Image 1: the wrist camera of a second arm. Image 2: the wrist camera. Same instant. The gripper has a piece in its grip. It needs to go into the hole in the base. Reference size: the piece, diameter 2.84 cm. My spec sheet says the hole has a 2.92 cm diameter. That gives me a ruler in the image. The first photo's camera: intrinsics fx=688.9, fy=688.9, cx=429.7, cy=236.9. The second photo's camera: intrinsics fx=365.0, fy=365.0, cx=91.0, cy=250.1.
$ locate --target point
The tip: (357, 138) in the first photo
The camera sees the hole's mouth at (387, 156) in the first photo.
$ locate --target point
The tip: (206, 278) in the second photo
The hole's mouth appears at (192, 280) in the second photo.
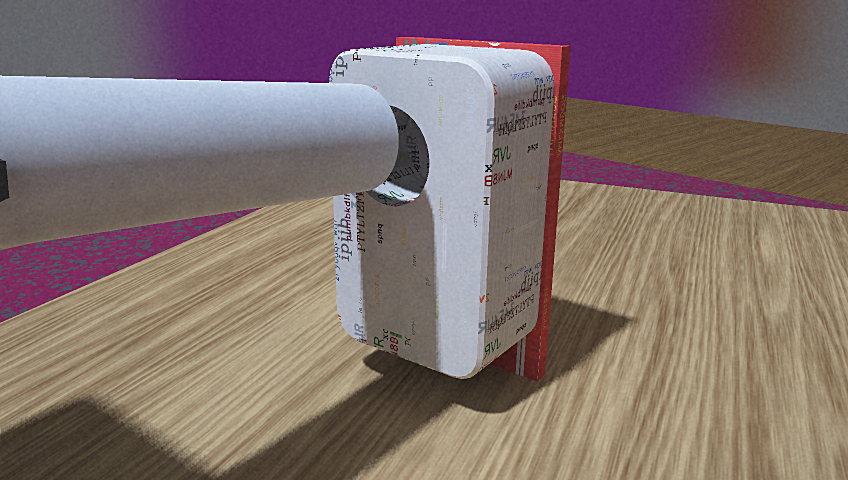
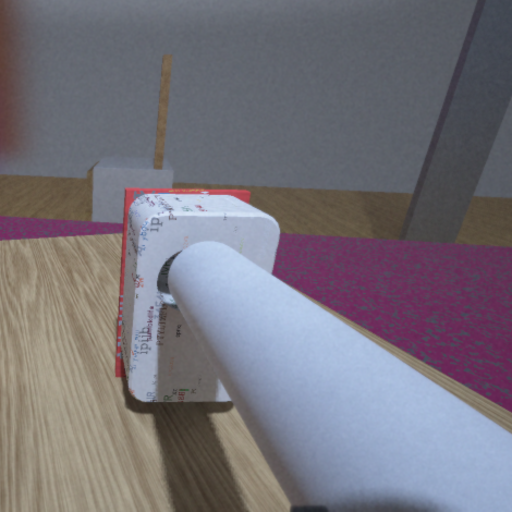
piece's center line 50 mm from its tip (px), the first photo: (193, 149)
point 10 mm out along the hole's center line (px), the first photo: (364, 162)
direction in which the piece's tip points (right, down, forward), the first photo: [0.61, -0.16, 0.78]
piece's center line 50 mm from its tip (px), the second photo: (269, 346)
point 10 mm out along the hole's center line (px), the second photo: (199, 292)
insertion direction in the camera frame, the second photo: [-0.03, -0.35, 0.94]
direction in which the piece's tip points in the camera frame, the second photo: [0.00, -0.25, 0.97]
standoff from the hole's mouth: 13.1 mm
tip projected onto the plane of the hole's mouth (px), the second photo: (195, 264)
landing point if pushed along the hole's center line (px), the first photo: (388, 131)
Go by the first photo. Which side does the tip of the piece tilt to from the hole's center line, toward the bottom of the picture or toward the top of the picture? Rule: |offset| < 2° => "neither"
down
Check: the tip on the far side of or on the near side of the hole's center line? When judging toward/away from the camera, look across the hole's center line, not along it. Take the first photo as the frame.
near side
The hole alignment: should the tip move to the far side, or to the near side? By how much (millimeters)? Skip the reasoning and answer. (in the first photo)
far side, 2.6 mm
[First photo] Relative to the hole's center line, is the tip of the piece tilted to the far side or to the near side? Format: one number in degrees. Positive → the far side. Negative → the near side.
0
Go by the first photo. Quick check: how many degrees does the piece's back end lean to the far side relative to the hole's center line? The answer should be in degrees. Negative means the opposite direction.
0
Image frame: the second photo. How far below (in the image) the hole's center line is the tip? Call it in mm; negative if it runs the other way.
-7.2
